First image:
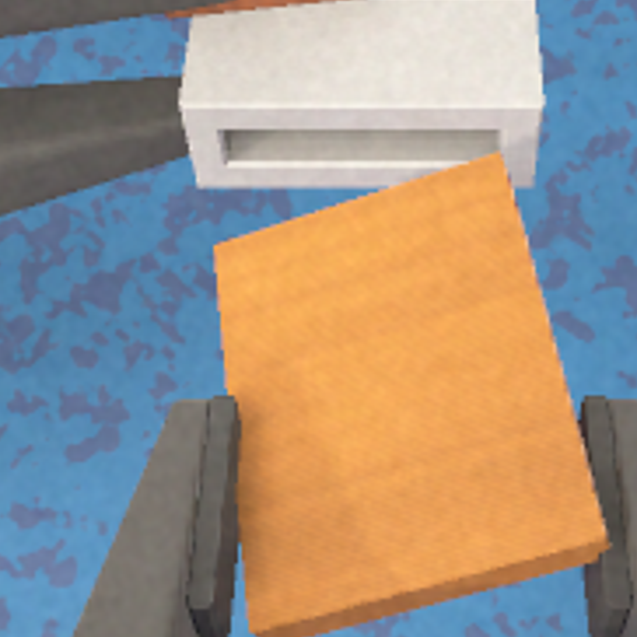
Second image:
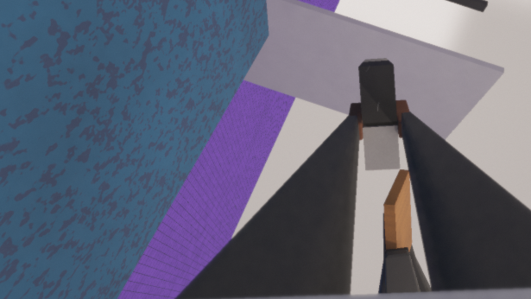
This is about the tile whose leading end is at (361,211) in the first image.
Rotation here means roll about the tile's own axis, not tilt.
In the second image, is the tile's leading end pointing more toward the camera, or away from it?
toward
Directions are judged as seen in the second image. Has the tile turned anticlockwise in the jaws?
no
